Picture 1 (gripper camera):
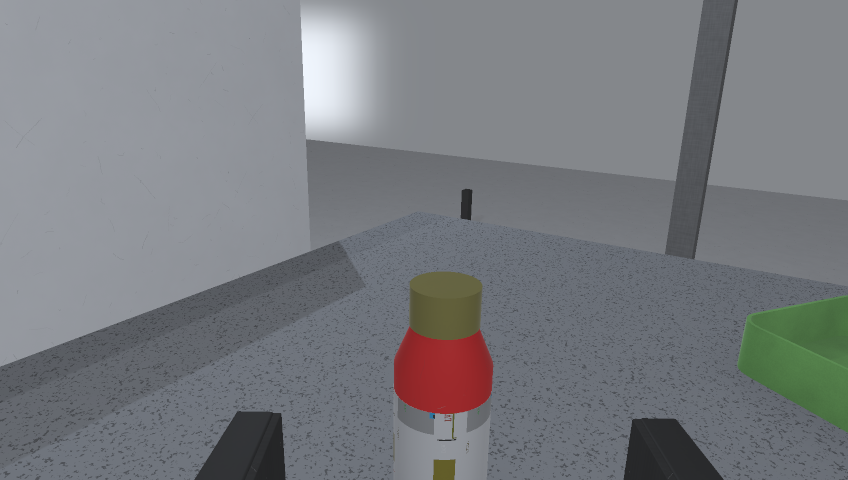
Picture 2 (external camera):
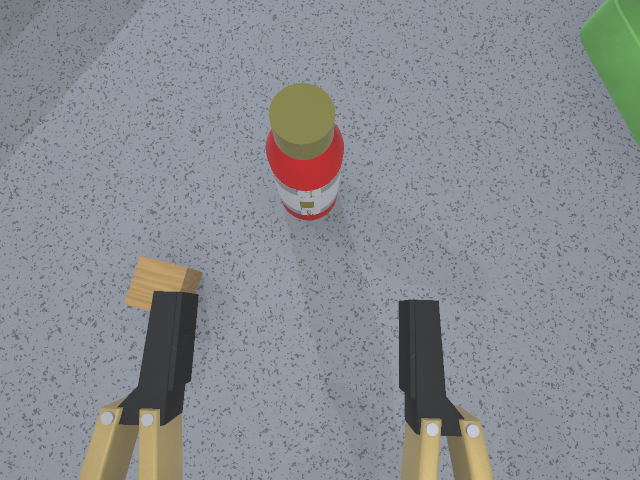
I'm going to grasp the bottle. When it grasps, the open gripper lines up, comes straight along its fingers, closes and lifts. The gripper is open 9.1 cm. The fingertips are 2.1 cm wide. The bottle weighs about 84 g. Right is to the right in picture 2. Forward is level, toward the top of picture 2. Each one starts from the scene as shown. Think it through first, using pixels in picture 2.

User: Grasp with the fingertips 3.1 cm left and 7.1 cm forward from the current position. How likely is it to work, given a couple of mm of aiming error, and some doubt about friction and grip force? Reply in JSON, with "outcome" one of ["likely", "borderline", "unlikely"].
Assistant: Open fingertips: (132, 137) and (329, 144)
Their height above the table: 9.3 cm
Way in: a finger hits the bottle at (328, 166).
Answer: {"outcome": "unlikely"}

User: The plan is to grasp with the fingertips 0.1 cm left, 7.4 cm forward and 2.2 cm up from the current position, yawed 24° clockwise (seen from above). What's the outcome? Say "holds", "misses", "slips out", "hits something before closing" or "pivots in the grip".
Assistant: Open fingertips: (195, 66) and (395, 155)
Their height above the table: 11.5 cm
Way in: clear.
The fingers overlap it by 1.1 cm from their tips.
Width at the pads: 2.6 cm
Once gripped, the pads press on it about 15° from head-on.
Weight: about 84 g
Center of mass: (306, 167)
The pads can hold that.
Answer: holds
